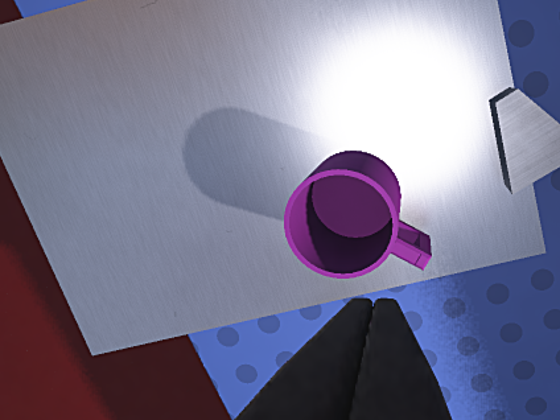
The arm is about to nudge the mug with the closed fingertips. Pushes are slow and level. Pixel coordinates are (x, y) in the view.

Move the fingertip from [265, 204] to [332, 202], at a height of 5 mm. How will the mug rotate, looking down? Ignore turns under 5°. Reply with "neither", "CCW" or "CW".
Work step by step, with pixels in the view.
In the view, it goes mostly right.
The center of mass is at [357, 211]. Projected to the push's height, it's at [361, 201].
The push's line passes through the center of mass.
Pushing right, through the center of mass, slides it with almost no turn.
Answer: neither
